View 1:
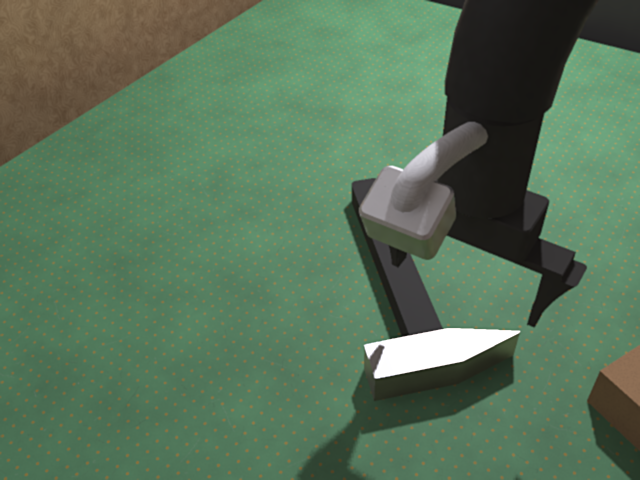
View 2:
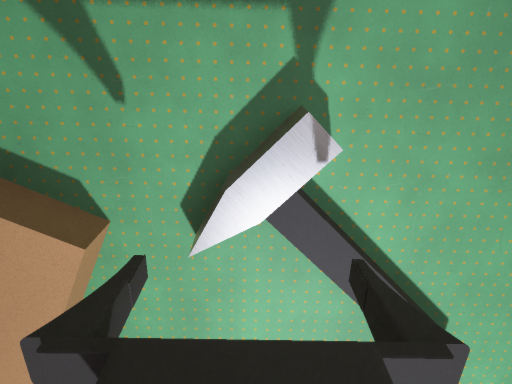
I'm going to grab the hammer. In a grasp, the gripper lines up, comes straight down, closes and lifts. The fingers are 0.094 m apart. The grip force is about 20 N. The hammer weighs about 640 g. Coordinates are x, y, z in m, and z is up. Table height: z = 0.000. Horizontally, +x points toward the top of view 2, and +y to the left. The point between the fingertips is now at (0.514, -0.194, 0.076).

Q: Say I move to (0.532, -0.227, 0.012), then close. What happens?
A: A finger hits the hammer on the way in.

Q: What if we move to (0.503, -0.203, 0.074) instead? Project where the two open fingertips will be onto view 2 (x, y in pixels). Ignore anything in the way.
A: (170, 280) and (366, 284)

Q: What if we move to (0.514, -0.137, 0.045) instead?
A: (60, 233) and (231, 236)

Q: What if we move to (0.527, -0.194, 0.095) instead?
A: (128, 264) and (366, 268)

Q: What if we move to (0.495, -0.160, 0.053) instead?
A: (103, 270) and (274, 273)
